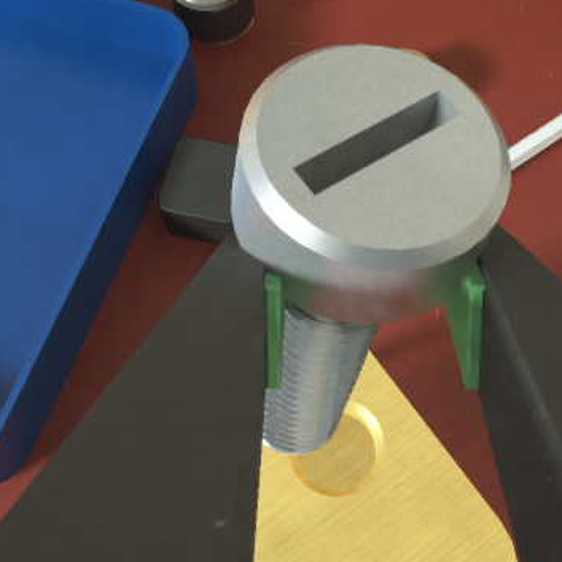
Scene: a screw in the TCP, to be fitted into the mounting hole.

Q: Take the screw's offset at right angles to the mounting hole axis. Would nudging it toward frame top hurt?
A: No

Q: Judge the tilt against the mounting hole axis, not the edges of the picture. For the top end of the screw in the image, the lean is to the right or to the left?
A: right

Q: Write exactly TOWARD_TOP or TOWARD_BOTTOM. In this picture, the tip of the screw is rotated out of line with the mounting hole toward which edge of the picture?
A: TOWARD_BOTTOM

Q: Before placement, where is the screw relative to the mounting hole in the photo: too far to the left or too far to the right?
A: It's too far to the left.

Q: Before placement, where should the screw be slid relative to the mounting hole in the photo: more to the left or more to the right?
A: It should be slid more to the right.
